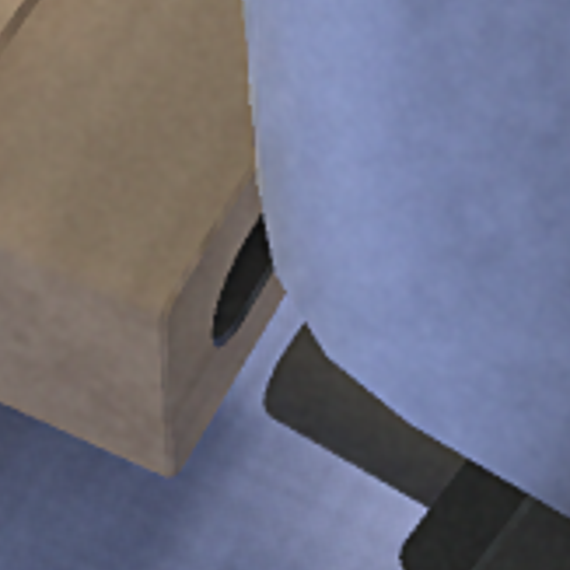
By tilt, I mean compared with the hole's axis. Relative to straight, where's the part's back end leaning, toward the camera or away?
It's leaning toward the camera.
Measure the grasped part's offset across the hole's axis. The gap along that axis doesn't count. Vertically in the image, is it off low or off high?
Low
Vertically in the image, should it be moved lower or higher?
Higher
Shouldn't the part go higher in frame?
Yes
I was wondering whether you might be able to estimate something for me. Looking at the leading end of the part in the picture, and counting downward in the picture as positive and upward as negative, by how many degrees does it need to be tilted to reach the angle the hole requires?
+6°
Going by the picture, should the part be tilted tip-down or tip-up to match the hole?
tip-down
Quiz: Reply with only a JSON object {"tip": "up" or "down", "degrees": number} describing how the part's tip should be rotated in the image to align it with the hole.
{"tip": "down", "degrees": 6}
